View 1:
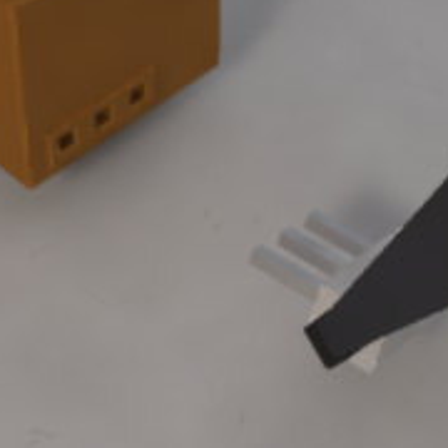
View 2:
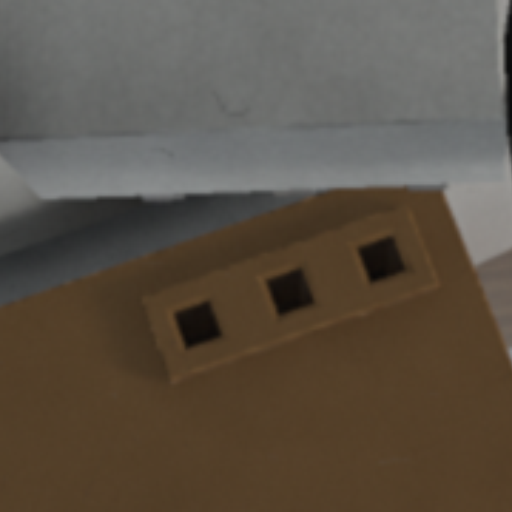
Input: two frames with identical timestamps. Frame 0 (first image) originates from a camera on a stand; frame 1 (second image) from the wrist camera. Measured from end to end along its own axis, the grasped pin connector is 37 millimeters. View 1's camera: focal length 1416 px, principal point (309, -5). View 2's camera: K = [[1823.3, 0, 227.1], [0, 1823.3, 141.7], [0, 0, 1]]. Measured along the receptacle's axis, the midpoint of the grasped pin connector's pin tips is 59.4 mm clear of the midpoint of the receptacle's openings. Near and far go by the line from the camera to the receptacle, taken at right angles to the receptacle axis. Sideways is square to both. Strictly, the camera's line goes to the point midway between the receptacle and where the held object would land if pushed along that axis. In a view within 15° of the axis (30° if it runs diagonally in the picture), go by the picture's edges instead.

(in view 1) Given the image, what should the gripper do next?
Tilt the grasped pin connector's back end 4° toward the bottom of the picture and 5° to the near side, pivoting on its leading end. Turn it 20° counterclockwise, as seen from its back end. Shift the grasped pin connector 2 mm toward the bottom of the picture and 1 mm to the far side. Then push it straight in.
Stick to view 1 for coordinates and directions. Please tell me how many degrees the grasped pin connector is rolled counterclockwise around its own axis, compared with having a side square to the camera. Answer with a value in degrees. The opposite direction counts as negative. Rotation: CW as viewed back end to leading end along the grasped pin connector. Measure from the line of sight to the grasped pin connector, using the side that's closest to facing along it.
34
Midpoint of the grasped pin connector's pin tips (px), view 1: (283, 235)
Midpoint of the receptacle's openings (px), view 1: (104, 118)
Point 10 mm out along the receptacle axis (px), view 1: (132, 137)
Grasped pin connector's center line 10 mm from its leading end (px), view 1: (318, 256)
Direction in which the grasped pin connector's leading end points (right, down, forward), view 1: [-0.82, -0.41, 0.40]
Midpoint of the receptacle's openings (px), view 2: (290, 290)
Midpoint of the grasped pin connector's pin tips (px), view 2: (294, 176)
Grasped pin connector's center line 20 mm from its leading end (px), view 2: (268, 112)
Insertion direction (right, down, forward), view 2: [0.02, 0.28, 0.96]
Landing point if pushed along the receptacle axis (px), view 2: (287, 306)
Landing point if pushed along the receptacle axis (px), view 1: (107, 111)
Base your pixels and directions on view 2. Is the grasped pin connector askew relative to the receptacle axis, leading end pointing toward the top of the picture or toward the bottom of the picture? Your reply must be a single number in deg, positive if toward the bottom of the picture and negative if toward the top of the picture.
0
